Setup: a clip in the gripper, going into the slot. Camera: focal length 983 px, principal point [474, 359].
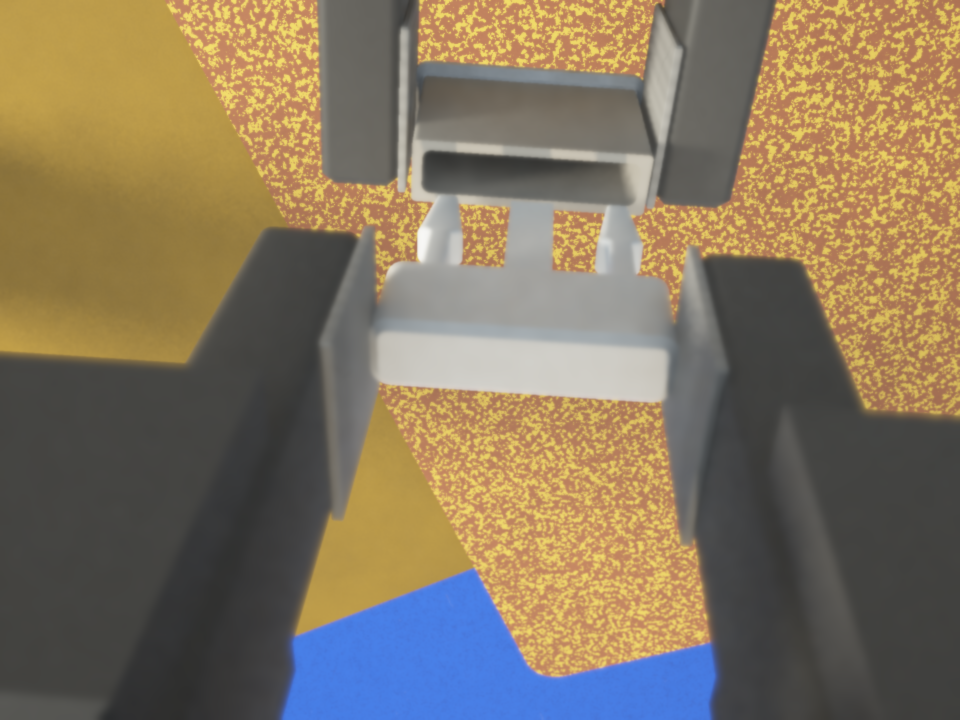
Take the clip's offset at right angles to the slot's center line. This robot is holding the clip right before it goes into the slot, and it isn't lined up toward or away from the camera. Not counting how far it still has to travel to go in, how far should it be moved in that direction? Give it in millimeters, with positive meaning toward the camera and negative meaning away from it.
+4.3 mm
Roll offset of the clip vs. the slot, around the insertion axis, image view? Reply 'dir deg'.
ccw 2
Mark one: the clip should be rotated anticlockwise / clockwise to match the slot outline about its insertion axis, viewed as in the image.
clockwise
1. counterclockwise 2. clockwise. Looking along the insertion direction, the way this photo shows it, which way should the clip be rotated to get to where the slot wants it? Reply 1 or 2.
2
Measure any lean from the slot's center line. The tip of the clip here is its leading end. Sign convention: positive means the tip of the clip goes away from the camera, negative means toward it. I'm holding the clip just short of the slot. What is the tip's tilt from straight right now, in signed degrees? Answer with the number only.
4
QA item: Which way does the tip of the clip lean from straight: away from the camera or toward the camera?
The tip leans 4° away from the camera.
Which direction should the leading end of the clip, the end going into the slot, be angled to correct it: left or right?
left
